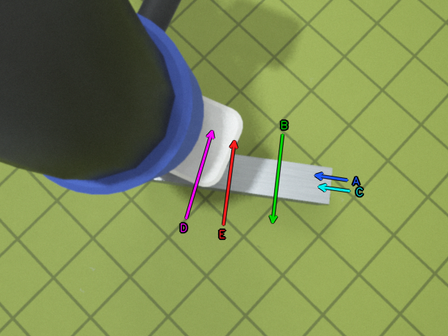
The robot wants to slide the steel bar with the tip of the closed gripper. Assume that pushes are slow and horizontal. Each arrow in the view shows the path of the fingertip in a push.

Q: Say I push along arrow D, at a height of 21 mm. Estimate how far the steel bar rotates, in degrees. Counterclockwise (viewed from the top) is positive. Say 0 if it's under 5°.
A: -39

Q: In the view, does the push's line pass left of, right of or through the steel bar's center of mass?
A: Left of it

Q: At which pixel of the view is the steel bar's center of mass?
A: [234, 174]
